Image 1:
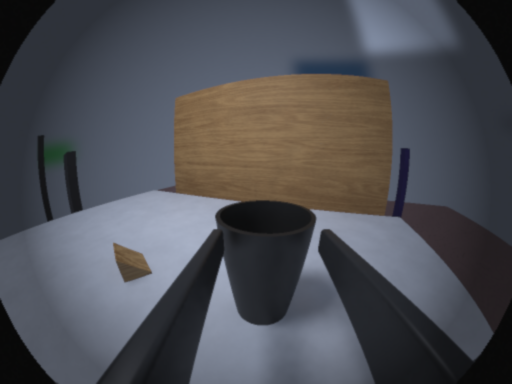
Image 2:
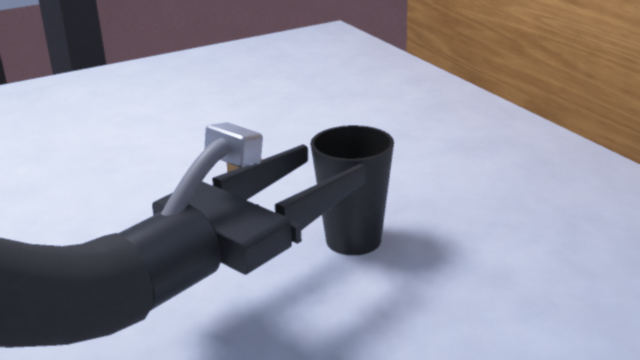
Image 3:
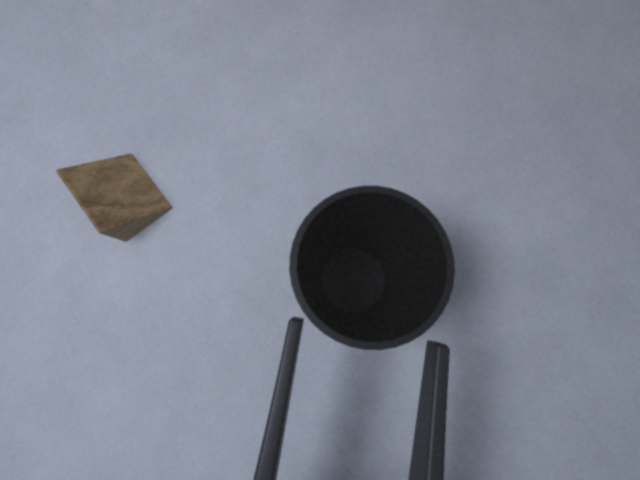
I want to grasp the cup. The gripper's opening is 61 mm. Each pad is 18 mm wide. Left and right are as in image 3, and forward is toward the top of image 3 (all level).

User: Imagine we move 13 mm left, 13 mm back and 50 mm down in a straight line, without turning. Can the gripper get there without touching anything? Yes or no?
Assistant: Yes
